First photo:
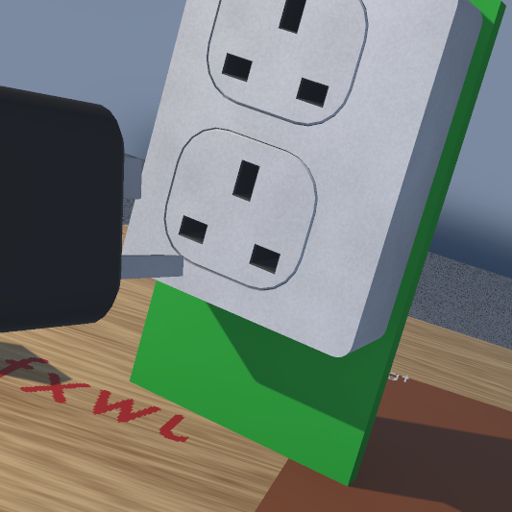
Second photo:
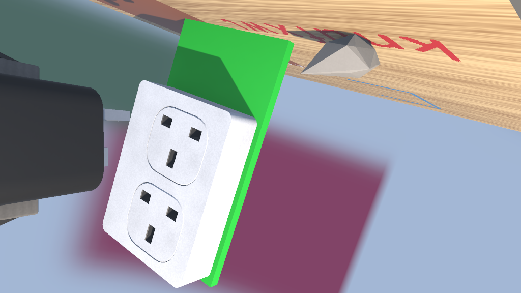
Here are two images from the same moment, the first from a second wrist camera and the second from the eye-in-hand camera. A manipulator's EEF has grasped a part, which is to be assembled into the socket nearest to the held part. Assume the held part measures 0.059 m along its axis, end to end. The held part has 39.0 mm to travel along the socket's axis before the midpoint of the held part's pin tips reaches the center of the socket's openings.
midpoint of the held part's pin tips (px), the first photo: (135, 216)
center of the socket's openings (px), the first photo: (238, 208)
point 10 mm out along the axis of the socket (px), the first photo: (214, 210)
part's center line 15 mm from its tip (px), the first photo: (67, 213)
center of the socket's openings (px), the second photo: (175, 145)
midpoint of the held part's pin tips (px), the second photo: (105, 139)
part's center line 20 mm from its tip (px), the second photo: (62, 139)
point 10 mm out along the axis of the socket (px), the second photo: (160, 143)
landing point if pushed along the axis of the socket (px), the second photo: (173, 144)
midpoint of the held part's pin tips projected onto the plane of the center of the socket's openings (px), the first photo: (243, 210)
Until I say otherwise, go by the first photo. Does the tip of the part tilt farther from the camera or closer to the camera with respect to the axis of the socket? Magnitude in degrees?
10° closer
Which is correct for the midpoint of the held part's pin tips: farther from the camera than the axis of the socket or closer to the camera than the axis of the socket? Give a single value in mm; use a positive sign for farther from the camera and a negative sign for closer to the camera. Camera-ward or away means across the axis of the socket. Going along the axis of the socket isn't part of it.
-1.6
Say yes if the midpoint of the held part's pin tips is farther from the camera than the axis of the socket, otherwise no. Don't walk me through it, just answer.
no
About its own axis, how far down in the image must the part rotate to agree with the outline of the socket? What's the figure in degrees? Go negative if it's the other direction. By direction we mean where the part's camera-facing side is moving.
+19
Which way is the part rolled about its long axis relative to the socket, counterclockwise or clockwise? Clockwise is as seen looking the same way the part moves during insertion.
counterclockwise
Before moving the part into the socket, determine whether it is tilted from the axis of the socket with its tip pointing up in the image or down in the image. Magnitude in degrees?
4° down
